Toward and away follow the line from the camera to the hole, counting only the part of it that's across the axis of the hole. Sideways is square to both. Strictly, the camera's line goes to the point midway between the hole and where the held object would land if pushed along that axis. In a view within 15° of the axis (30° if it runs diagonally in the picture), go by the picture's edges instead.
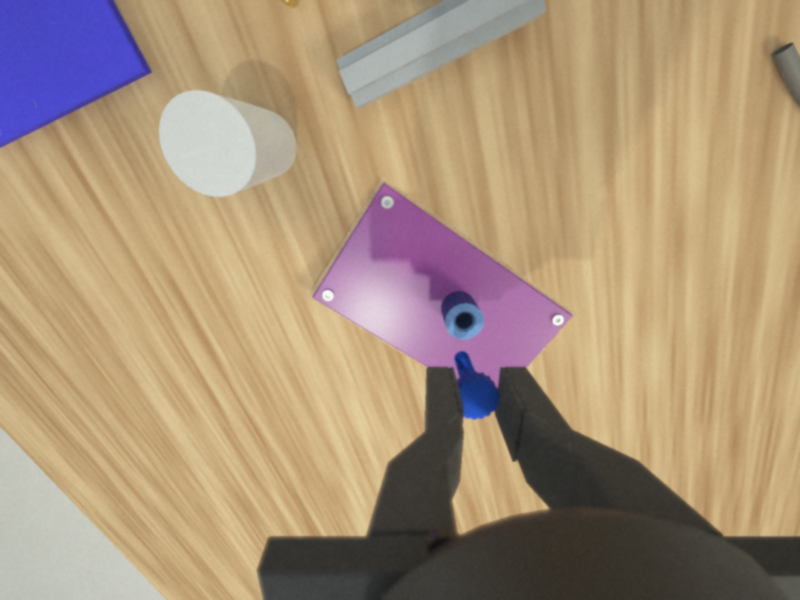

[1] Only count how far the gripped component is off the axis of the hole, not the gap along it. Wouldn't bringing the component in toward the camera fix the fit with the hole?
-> Yes
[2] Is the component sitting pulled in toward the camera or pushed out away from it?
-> Pushed out away from the camera, 7.7 mm.
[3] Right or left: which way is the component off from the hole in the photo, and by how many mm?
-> Left, 6.1 mm
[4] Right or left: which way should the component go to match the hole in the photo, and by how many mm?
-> Right, 6.1 mm
